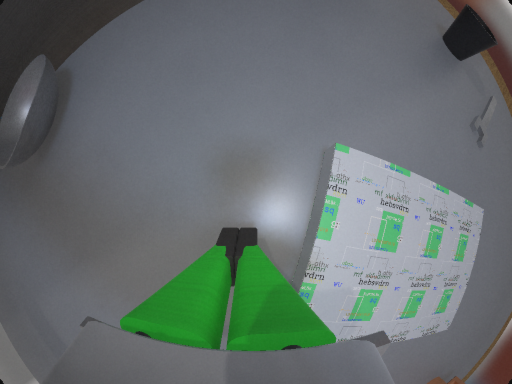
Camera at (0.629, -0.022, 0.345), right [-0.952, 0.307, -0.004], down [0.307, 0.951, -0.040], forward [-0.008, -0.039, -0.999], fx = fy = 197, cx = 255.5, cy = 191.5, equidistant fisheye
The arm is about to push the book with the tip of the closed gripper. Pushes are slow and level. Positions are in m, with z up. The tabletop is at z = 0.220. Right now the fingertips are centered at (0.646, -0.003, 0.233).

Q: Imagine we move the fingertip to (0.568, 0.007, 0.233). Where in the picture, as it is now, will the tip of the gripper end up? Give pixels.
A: (364, 212)

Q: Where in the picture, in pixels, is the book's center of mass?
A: (414, 266)

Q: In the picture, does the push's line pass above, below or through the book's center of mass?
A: Above it

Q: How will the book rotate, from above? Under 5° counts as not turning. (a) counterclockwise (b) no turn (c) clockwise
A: c

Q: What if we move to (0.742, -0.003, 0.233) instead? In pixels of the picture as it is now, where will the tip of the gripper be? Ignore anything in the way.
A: (116, 271)

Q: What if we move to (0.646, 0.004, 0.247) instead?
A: (242, 258)
